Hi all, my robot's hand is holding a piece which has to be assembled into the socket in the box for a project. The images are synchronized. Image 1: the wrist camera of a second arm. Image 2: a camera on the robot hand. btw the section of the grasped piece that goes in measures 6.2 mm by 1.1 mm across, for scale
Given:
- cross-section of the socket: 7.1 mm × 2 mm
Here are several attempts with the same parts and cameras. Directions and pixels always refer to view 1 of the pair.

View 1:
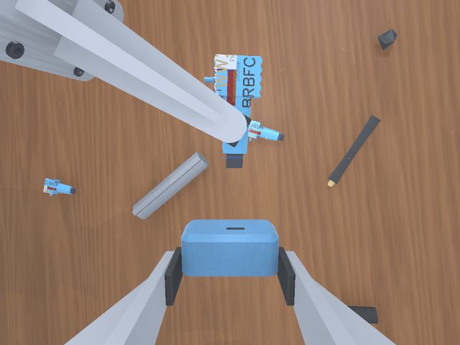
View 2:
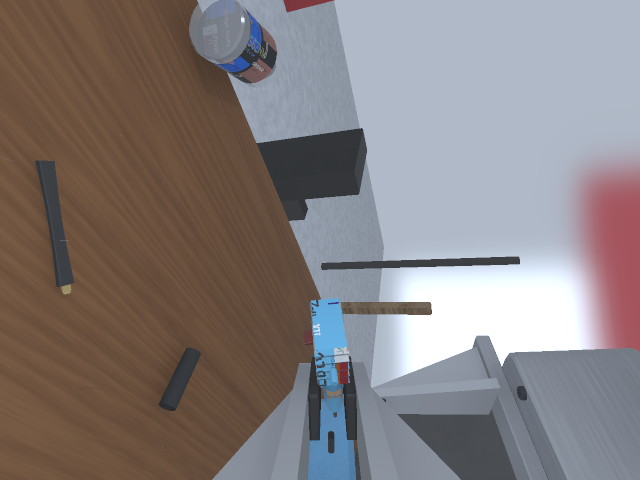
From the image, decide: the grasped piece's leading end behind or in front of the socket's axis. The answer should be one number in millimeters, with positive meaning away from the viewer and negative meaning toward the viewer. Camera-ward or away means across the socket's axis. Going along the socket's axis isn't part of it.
-1

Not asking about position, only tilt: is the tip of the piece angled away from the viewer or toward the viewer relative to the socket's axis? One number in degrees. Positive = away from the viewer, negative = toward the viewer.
-2

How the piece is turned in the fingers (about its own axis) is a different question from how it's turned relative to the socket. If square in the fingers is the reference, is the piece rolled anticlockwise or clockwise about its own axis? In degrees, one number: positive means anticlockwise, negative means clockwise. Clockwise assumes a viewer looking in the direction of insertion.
+5

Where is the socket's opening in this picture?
x=235, y=228

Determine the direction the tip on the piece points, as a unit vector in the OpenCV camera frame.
[-0.02, 0.99, 0.16]

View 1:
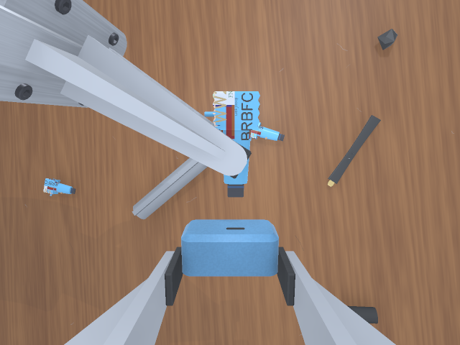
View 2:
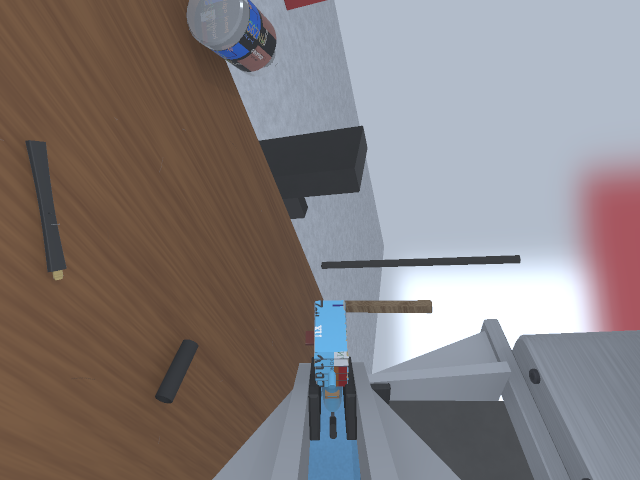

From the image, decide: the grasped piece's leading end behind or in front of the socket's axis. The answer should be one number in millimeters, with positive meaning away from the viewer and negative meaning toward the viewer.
0

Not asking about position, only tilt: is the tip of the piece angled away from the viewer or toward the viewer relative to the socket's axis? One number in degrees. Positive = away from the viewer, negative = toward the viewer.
0

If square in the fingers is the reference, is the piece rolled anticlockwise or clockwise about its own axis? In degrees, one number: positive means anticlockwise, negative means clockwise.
0

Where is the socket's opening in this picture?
x=235, y=228

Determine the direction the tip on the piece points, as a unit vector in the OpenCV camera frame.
[0.00, 0.98, 0.19]

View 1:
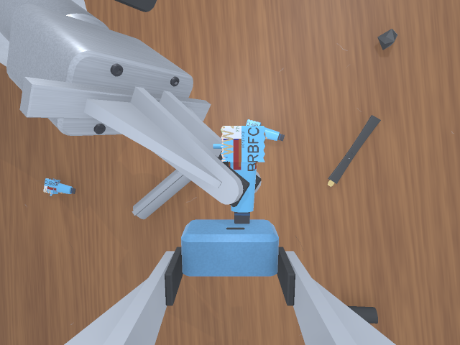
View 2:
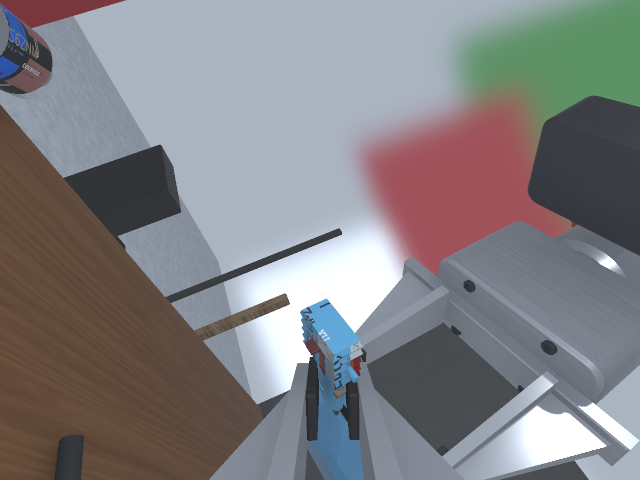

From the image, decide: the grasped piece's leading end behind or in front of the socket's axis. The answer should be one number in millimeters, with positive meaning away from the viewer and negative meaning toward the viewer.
+3

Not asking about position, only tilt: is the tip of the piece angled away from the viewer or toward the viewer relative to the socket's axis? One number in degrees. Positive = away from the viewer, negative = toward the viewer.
-1

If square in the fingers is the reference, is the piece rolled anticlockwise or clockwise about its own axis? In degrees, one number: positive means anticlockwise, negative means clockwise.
+30

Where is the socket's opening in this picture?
x=235, y=228

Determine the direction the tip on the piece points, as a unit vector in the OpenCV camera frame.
[0.00, 0.99, 0.17]

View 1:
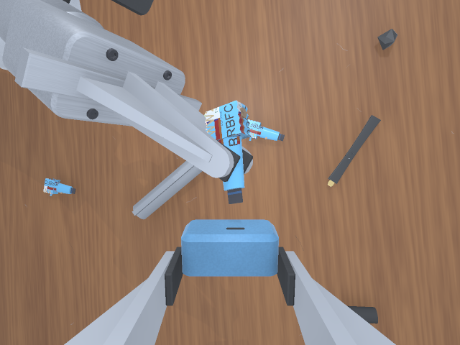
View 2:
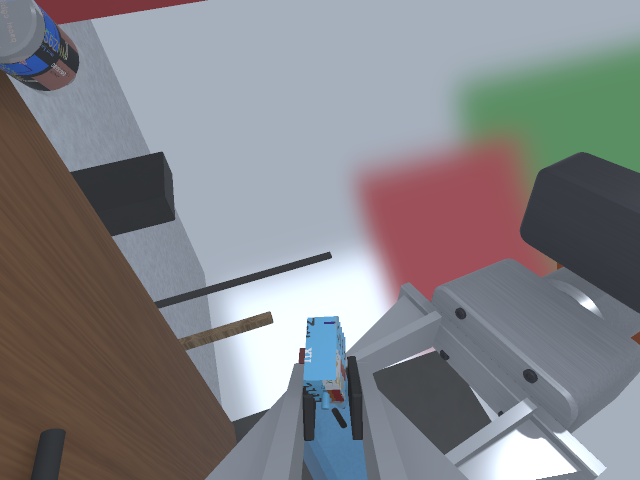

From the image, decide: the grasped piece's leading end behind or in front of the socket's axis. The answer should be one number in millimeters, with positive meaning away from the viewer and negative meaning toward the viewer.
0

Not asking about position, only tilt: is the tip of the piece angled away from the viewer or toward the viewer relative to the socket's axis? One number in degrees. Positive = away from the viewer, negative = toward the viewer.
-21

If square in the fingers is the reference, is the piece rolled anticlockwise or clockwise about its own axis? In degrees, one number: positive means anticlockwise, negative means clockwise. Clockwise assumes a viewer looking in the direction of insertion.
-3

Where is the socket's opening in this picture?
x=235, y=228

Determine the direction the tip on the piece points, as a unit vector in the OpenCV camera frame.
[0.11, 0.98, -0.17]

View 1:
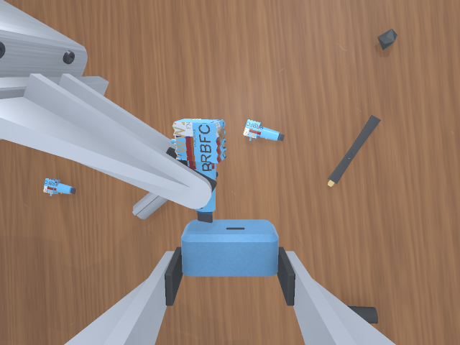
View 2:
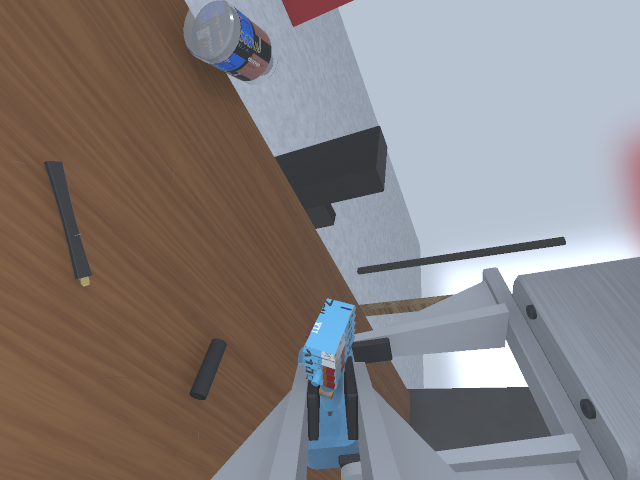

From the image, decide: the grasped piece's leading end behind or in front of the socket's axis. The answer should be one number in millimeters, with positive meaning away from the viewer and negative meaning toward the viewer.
-1

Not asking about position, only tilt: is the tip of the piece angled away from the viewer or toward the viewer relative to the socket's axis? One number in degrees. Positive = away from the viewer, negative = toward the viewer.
+9

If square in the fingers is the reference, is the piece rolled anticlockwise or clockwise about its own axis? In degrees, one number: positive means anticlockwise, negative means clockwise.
-21

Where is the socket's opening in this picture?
x=235, y=228

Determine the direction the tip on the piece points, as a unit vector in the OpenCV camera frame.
[0.03, 0.94, 0.34]

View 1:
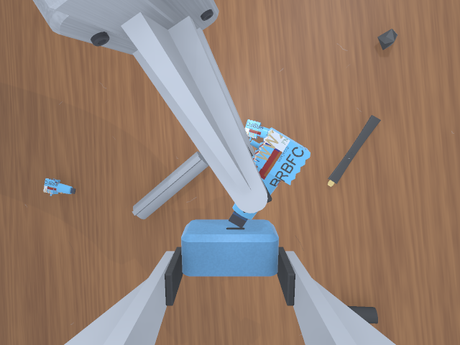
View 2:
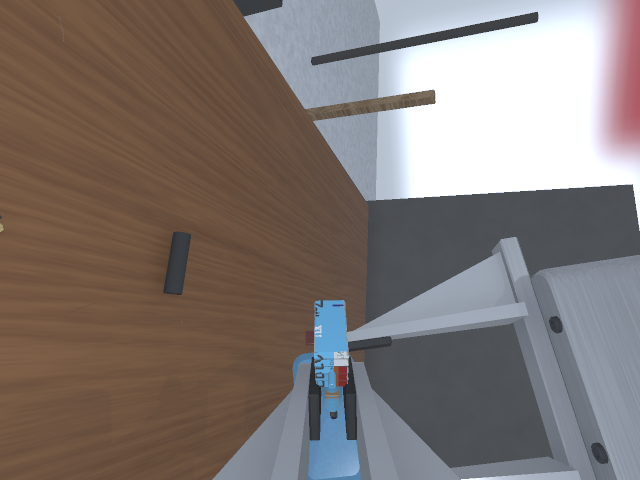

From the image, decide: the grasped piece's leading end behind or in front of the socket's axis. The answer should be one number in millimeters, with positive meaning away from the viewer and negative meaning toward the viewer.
0

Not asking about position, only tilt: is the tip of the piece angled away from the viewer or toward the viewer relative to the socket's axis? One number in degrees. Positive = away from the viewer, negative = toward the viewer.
+8

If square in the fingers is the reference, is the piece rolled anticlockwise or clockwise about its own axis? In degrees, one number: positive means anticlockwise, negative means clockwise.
0

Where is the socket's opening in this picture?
x=235, y=228

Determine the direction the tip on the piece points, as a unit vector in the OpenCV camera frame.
[-0.49, 0.82, 0.30]
